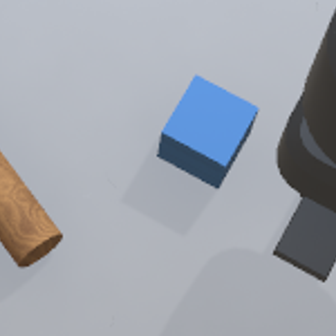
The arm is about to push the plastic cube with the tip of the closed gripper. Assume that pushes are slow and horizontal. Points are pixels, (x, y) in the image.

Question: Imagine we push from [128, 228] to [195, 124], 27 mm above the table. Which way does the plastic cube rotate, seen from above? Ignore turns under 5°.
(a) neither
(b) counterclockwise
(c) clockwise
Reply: c
